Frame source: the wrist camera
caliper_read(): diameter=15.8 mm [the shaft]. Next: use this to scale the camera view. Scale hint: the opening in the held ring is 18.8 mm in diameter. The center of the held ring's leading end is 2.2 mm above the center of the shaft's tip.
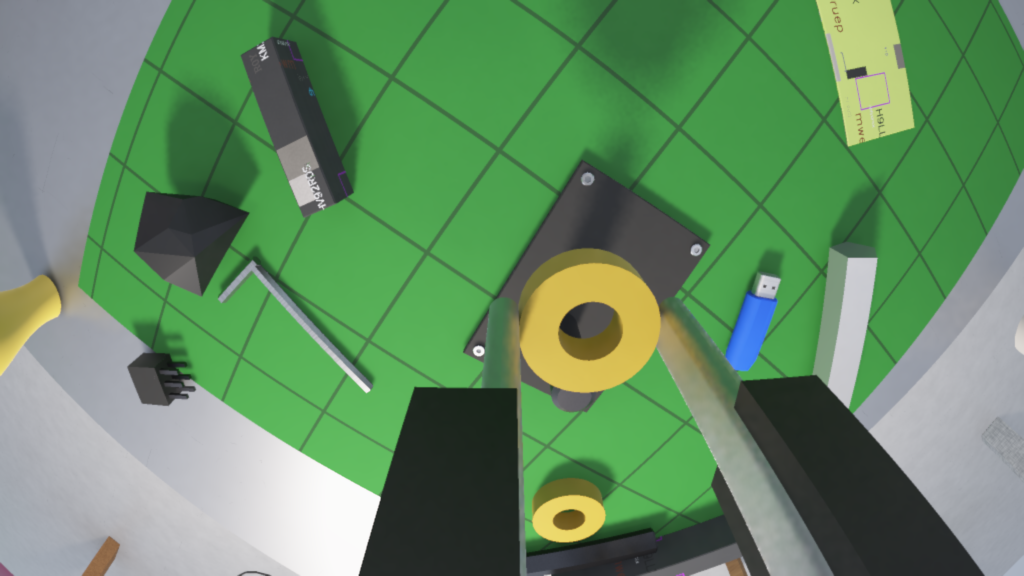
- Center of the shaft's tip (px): (574, 397)
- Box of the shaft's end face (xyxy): [557, 383, 591, 411]
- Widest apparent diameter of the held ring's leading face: 131 px
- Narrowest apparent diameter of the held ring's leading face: 118 px
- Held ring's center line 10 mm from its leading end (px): (588, 325)
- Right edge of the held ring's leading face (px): (647, 294)
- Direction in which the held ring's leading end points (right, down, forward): [0.00, -0.36, 0.93]
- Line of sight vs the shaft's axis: 35°
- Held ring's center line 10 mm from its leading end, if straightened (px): (589, 325)
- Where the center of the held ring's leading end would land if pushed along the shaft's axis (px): (583, 308)
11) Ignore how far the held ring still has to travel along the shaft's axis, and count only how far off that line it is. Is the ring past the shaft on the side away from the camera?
No
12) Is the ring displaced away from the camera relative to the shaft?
No
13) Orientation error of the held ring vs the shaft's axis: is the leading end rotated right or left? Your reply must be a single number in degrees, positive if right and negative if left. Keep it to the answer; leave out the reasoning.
0
